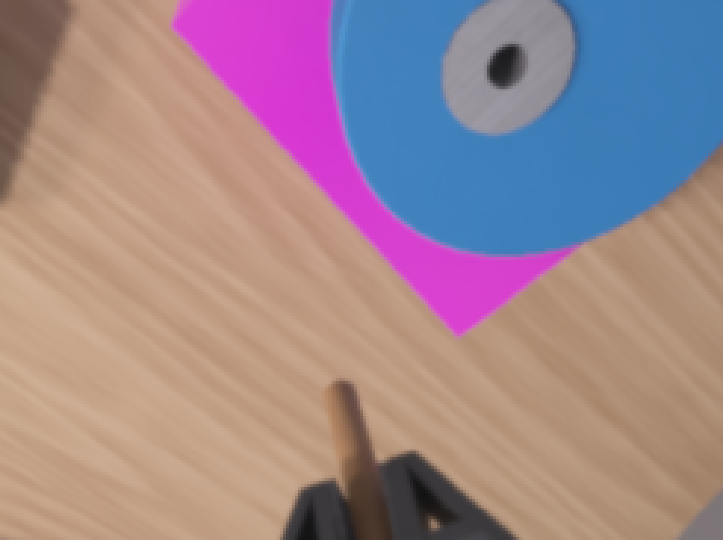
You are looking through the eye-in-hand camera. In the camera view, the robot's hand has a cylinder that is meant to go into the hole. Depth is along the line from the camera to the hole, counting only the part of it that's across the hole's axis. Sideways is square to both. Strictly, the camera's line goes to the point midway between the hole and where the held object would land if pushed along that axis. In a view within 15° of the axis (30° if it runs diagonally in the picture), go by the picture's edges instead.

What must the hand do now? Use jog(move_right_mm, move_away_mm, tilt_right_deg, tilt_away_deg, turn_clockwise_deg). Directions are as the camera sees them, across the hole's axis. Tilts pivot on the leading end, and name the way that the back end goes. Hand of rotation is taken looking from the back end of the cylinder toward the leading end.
jog(38.9, -21.5, -2, -10, 0)
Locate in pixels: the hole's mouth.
[507, 66]
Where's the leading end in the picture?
[339, 393]
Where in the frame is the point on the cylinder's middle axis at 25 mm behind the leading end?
[369, 509]
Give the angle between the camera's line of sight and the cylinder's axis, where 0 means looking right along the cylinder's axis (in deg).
42 degrees
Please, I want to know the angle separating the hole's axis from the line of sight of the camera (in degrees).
19 degrees
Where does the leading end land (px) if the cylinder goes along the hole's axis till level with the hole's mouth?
[325, 286]
